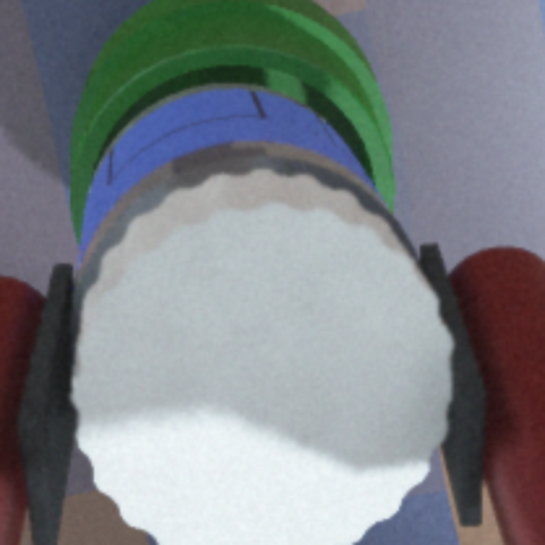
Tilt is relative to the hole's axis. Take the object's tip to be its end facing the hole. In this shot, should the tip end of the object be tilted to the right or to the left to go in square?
It should be tilted to the right.
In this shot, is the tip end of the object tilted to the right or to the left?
It's tilted to the left.
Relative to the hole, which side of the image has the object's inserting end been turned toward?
Left
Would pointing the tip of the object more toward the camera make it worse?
No
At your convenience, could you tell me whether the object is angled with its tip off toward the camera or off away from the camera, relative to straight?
Away
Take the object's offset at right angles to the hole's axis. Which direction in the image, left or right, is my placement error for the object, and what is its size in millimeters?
Left, 1.1 mm
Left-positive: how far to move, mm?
-1.1 mm
